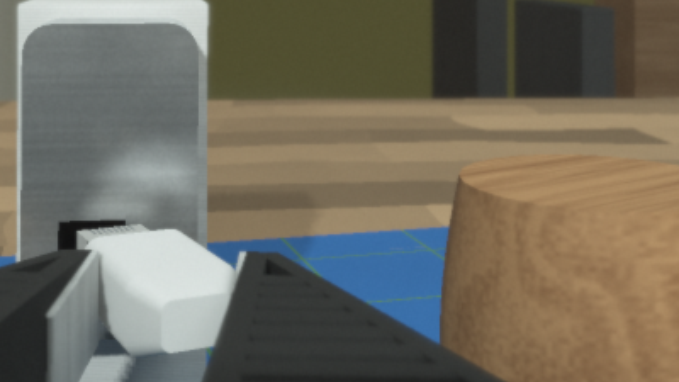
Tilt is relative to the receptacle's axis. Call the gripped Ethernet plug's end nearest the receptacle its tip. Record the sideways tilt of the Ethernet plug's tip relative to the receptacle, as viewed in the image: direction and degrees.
Left, 17.7°

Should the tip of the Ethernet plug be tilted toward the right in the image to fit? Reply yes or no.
yes

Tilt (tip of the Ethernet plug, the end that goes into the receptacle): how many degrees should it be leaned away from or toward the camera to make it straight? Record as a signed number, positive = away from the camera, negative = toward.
-3.3°

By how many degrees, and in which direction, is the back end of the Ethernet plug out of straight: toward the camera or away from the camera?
3.3°, toward the camera

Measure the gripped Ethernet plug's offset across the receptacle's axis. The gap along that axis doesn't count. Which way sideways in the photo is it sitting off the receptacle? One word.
right

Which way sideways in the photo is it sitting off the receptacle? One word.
right

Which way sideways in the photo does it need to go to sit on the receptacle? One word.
left
